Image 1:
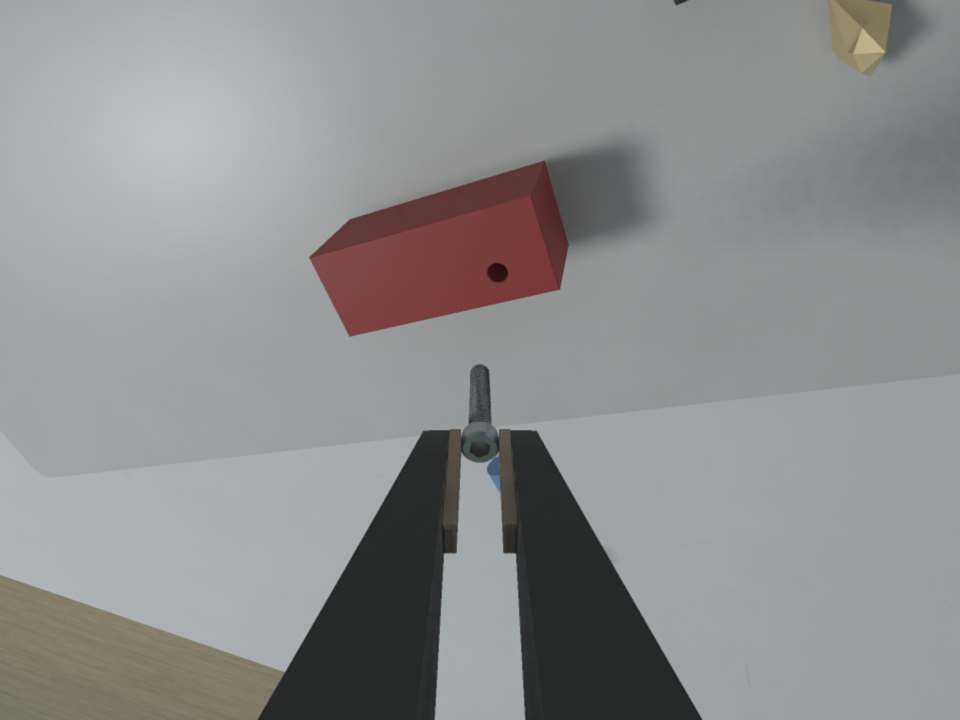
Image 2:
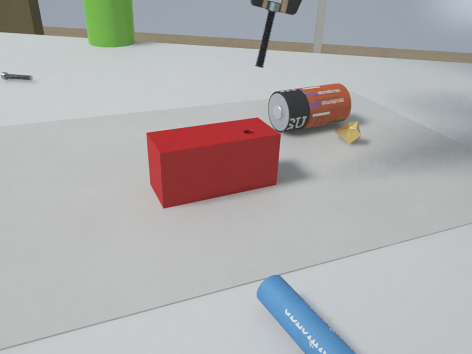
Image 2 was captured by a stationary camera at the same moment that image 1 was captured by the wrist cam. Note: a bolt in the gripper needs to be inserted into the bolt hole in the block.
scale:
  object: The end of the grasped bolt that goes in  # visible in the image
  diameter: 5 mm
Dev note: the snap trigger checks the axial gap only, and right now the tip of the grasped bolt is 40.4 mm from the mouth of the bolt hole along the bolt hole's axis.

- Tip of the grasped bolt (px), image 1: (479, 372)
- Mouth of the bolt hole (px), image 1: (497, 273)
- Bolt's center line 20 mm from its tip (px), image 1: (479, 415)
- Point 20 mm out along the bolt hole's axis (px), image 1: (484, 304)
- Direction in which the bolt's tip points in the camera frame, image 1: [0.00, -0.45, 0.89]
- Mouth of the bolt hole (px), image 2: (248, 131)
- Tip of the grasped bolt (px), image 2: (259, 66)
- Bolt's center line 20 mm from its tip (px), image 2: (268, 27)
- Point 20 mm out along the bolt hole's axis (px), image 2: (250, 99)
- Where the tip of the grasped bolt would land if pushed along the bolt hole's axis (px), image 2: (255, 137)
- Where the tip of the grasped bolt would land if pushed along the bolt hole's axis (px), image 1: (506, 298)
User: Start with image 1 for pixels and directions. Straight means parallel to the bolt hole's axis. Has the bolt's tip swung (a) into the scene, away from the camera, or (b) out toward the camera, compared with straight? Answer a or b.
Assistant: a
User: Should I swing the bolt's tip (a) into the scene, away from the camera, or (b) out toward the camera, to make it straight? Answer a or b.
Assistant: b
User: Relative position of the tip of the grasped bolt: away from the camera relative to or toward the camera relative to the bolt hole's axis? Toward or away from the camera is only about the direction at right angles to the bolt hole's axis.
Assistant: Away
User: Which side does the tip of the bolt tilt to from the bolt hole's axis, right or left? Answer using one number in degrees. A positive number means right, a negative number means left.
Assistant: -8.7
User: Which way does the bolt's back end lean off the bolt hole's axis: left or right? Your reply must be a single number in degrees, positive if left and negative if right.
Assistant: -8.7
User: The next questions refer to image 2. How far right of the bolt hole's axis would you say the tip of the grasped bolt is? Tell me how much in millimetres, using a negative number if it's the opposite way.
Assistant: 3.8
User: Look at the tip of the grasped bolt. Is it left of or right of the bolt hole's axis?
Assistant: Right
